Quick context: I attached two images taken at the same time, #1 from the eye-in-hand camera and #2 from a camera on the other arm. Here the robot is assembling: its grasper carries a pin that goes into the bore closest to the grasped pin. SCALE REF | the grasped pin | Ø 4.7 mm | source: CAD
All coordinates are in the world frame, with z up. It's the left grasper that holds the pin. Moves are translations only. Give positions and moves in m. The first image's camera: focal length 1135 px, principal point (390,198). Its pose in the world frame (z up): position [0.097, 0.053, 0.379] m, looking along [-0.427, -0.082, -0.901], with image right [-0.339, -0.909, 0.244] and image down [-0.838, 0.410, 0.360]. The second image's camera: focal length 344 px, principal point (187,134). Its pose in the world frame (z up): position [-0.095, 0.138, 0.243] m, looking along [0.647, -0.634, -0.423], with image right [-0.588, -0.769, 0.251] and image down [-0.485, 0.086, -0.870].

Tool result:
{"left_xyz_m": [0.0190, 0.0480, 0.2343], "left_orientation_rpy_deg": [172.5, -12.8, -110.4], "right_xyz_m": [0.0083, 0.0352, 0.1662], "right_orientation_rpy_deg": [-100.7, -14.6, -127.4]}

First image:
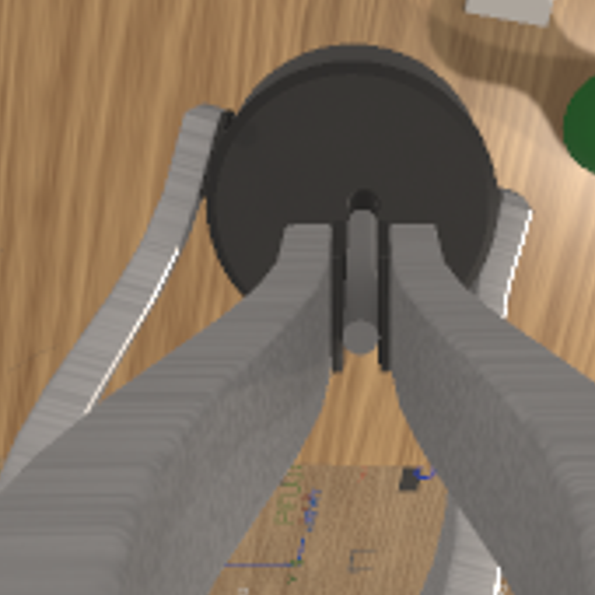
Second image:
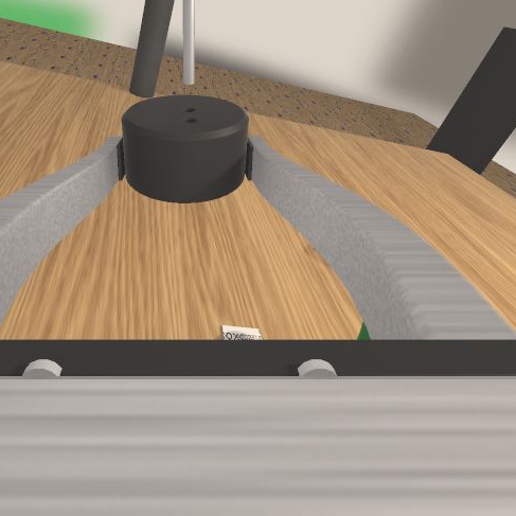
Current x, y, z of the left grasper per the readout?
[0.0190, 0.0480, 0.2343]
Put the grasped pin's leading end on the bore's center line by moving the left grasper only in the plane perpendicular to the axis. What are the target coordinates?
[0.0190, 0.0478, 0.2343]
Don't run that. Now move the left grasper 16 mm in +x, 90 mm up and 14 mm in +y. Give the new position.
[0.0350, 0.0620, 0.3243]
